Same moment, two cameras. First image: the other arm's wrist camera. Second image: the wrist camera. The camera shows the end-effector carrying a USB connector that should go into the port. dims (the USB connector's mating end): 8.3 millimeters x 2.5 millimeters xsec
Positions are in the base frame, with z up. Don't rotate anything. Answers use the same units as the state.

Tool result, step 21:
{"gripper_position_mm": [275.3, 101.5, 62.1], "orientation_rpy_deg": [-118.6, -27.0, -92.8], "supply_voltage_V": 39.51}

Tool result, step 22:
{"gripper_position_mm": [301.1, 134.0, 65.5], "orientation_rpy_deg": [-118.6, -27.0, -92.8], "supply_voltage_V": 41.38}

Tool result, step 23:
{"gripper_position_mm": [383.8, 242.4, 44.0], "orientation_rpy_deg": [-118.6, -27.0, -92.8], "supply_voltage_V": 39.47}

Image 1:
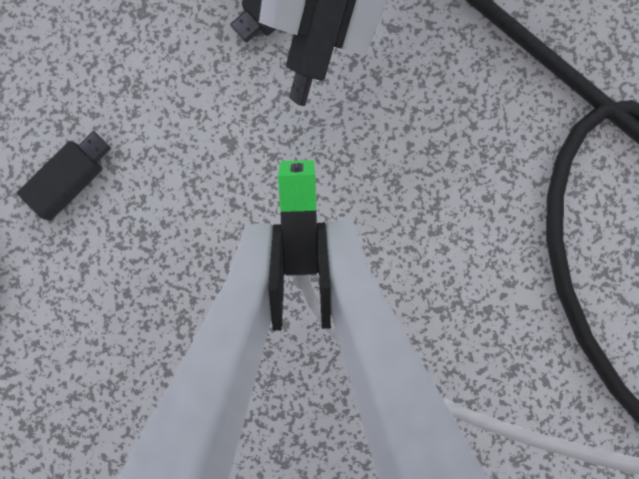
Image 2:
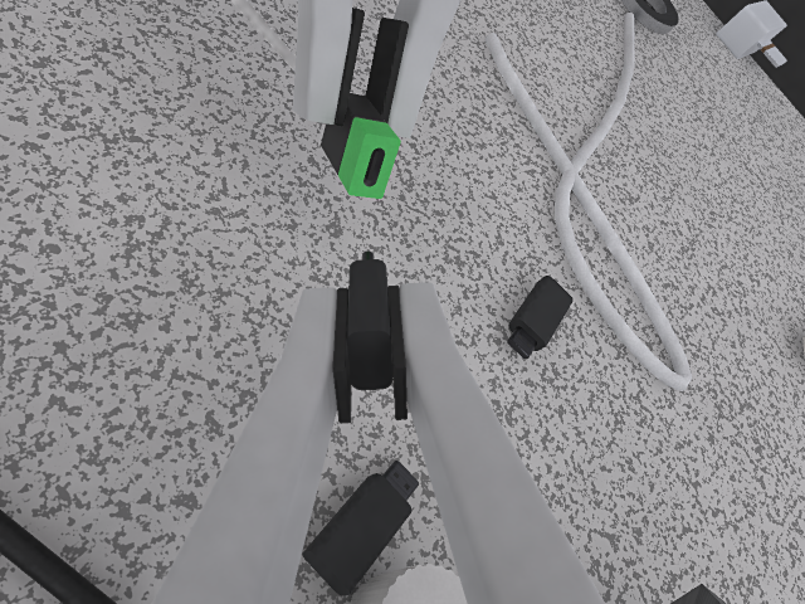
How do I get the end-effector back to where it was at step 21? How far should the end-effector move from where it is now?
[-108.5, -140.9, 18.1]
